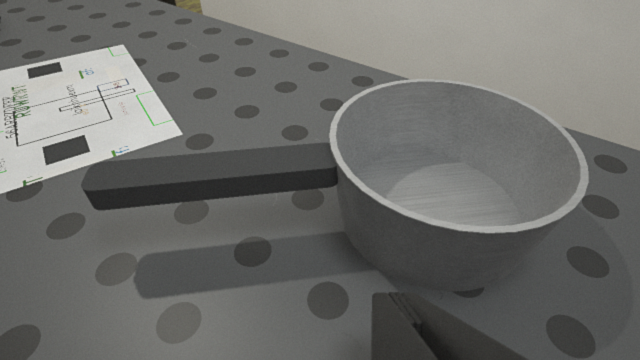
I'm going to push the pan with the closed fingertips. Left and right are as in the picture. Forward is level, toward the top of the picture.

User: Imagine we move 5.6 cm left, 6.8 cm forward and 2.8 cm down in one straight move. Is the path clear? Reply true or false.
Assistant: true
